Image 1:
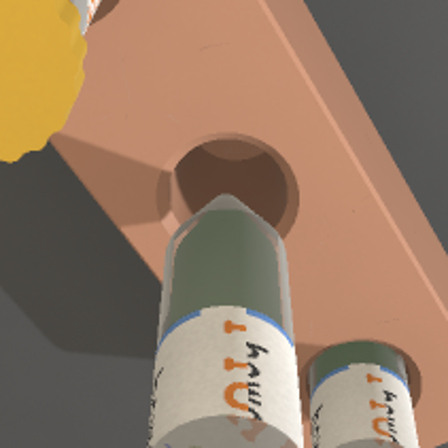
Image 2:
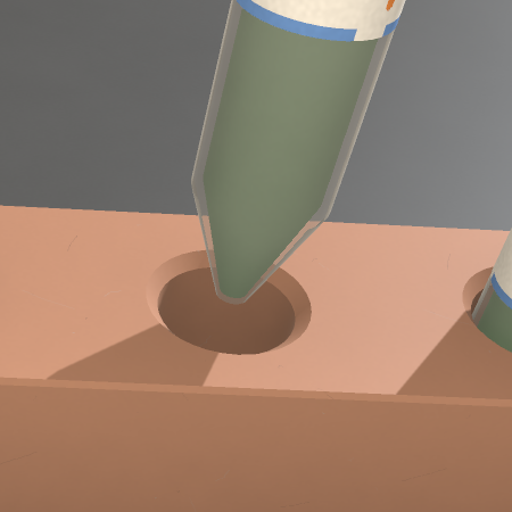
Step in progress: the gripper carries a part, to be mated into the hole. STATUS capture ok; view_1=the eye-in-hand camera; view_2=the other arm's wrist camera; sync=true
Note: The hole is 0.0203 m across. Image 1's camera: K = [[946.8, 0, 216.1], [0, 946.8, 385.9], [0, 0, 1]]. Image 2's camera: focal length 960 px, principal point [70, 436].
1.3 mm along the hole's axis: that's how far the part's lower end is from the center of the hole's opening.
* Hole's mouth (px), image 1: [227, 200]
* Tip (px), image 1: [225, 206]
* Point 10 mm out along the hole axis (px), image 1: [224, 230]
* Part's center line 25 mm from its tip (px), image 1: [225, 293]
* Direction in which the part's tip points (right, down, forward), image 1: [0.01, -0.65, 0.76]
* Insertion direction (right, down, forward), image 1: [0.05, -0.62, 0.78]
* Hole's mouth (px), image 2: [228, 299]
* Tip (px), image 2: [232, 294]
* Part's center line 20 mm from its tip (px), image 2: [267, 170]
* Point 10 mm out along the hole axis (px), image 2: [241, 242]
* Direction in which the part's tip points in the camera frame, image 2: [-0.11, 0.69, 0.71]
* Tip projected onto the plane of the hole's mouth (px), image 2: [230, 301]
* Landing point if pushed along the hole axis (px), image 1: [226, 202]
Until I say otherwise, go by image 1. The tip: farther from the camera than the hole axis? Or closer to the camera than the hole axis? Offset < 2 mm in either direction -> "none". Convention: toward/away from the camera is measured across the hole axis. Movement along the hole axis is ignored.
none
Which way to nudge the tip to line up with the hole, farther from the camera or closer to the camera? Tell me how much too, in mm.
0.4 mm closer
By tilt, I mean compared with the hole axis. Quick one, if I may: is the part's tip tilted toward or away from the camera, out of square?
Toward
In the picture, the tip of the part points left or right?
left
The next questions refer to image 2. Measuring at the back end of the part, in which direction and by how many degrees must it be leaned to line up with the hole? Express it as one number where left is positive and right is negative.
+3°
